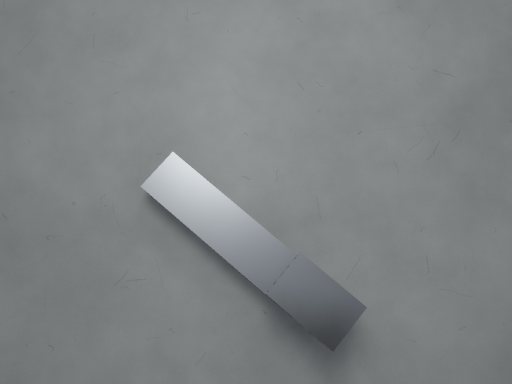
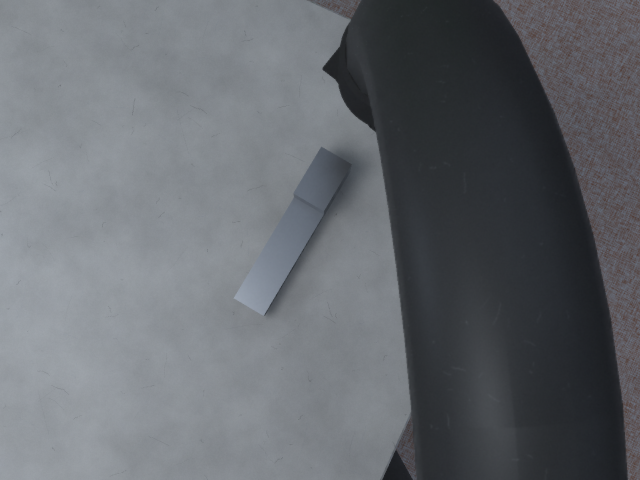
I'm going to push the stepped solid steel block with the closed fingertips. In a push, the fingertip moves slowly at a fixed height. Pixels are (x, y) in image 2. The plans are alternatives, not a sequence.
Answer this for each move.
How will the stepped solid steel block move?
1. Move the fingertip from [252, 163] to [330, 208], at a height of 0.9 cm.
It slides, and turns clockwise by about 30° (seen from above).
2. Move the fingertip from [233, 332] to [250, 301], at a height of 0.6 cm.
It slides along with almost no turn.
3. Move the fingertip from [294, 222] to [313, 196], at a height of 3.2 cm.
It slides along with almost no turn.
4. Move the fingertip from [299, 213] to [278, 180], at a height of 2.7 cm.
It slides along with almost no turn.
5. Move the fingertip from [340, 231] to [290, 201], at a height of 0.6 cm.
It slides, and turns counterclockwise by about 30° (seen from above).
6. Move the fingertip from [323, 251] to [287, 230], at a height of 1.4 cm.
It slides, and turns clockwise by about 20° (seen from above).
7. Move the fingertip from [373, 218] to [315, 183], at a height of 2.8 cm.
It slides, and turns counterclockwise by about 20° (seen from above).
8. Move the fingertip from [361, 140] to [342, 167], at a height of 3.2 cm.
It slides along with almost no turn.
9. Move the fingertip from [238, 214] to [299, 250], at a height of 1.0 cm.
It slides, and turns counterclockwise by about 25° (seen from above).
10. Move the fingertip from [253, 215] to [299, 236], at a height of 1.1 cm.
It slides, and turns counterclockwise by about 20° (seen from above).
